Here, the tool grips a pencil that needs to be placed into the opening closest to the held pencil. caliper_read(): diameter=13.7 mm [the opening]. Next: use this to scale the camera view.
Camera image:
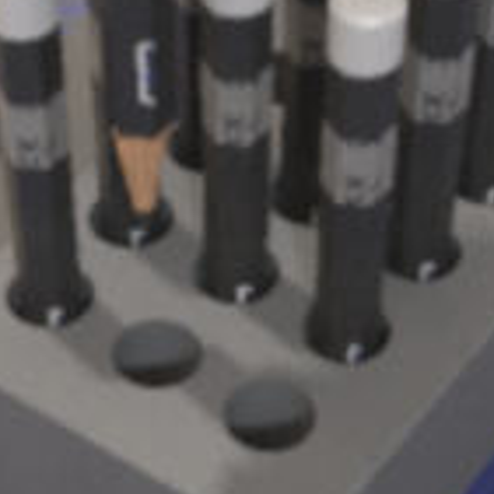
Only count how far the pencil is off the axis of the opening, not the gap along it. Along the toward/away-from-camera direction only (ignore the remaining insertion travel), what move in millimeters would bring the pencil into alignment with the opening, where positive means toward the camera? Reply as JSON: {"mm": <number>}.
{"mm": 5.9}
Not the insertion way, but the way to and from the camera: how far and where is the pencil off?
5.9 mm too far from the camera
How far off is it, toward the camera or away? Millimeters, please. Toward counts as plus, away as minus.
-5.9 mm
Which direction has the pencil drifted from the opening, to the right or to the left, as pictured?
It has drifted to the left.
